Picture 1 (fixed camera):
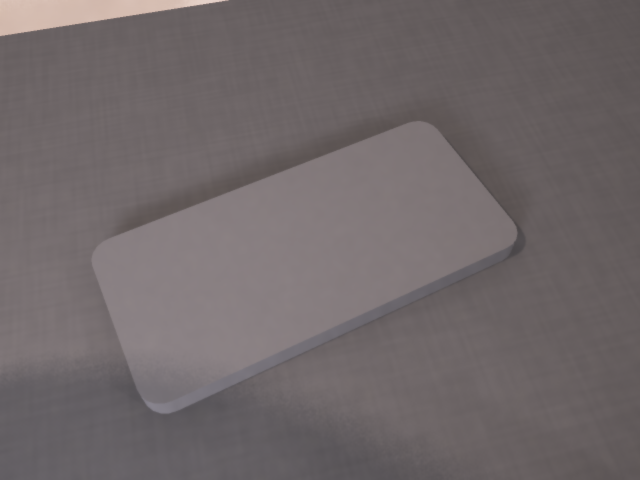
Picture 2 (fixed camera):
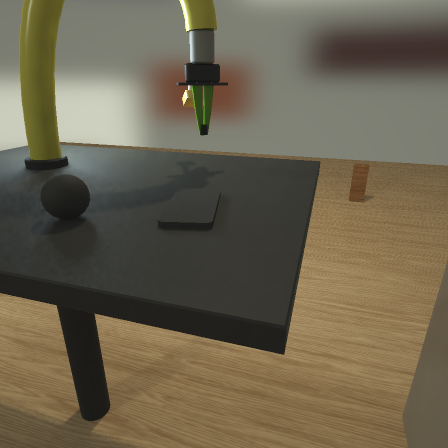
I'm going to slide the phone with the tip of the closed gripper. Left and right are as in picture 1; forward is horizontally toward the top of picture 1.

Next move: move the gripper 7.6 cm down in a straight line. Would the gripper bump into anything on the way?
Yes
